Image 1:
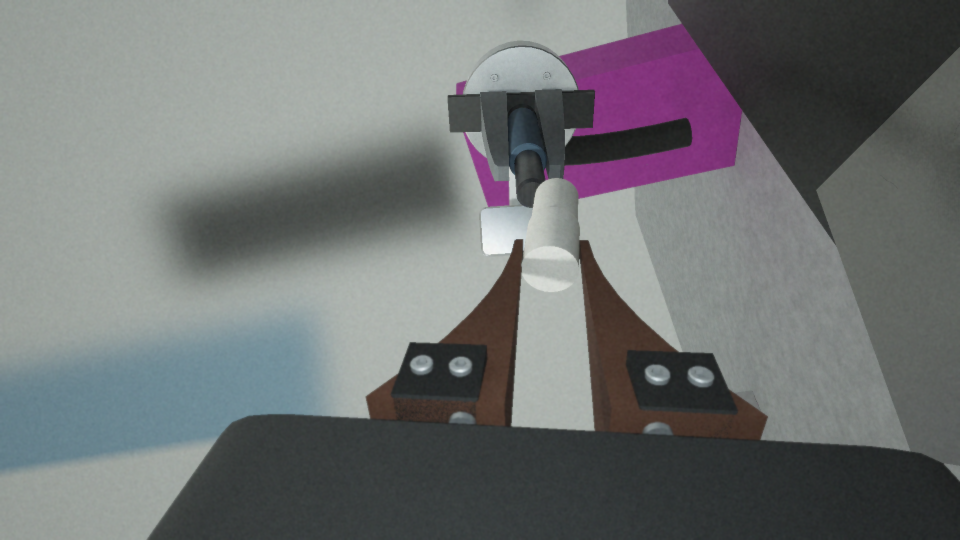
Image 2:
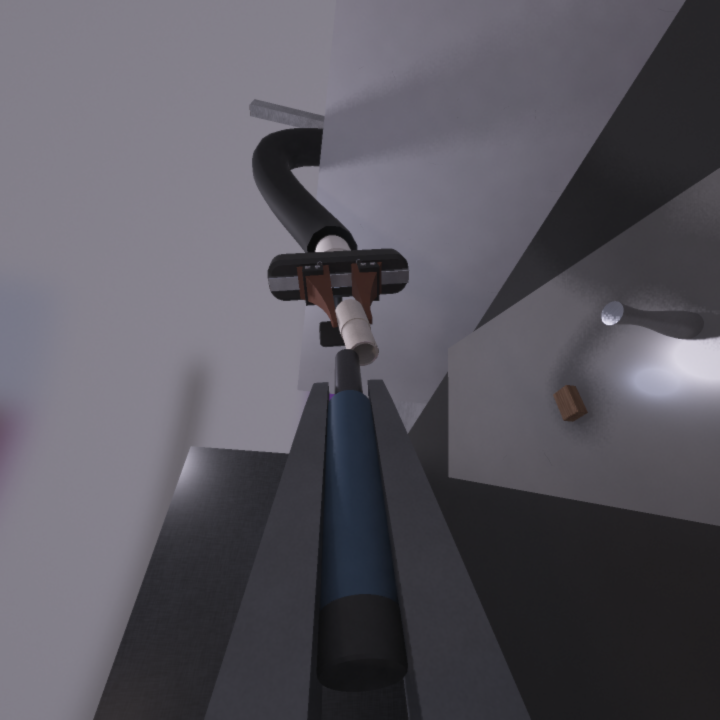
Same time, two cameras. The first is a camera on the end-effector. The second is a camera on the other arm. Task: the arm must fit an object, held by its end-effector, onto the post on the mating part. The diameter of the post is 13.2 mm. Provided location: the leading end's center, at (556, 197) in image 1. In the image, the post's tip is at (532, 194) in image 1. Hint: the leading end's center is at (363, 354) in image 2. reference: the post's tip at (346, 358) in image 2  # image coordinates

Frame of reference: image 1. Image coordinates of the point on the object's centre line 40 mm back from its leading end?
(551, 254)
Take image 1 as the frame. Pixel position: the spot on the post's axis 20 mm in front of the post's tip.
(534, 213)
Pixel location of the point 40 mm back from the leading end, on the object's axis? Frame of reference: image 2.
(351, 318)
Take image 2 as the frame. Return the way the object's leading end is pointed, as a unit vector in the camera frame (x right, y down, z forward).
[0.19, 0.60, -0.77]
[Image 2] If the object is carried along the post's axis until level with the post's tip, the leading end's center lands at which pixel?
(364, 357)
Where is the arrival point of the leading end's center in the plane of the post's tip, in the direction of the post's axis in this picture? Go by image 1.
(555, 193)
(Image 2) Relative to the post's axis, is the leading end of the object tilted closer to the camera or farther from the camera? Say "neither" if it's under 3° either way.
farther
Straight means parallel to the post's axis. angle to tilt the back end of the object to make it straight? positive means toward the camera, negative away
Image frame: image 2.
-8°
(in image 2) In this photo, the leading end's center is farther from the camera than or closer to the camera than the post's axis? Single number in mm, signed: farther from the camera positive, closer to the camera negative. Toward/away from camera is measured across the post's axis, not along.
0.8
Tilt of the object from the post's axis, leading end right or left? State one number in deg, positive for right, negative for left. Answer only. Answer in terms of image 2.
7
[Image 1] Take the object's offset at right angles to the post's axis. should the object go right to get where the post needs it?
no
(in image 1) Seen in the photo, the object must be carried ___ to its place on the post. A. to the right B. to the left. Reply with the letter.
B
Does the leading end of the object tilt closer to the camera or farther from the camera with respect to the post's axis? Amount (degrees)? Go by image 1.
closer, 6°
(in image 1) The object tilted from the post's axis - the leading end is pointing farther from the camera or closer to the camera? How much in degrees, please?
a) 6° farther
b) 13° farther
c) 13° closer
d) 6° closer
d
